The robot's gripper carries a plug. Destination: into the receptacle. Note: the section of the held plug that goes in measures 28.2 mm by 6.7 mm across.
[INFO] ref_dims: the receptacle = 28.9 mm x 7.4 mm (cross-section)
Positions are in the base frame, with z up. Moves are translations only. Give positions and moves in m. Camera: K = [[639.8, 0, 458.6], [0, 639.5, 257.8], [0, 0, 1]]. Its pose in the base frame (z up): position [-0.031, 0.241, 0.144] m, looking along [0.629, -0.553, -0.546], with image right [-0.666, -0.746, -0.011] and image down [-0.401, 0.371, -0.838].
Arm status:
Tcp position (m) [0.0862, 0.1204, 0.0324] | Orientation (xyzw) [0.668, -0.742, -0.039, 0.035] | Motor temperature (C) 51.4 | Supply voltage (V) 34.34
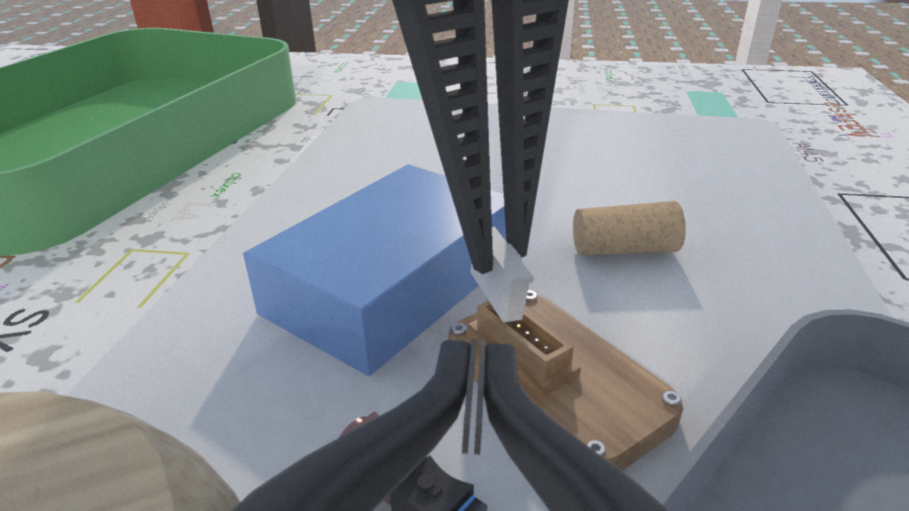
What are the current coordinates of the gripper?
[0.0862, 0.1204, 0.0324]
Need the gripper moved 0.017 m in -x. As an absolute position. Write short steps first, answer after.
Now at [0.0862, 0.1204, 0.0324]
Move by [-0.0170, 0.0000, 0.0000]
x: 0.0862 - 0.0170 = 0.0692
y: 0.1204 + 0.0000 = 0.1204
z: 0.0324 + 0.0000 = 0.0324
Final answer: [0.0692, 0.1204, 0.0324]
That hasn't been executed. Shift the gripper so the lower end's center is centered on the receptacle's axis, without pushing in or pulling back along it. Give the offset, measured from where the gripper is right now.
[-0.0151, 0.0026, 0.0000]
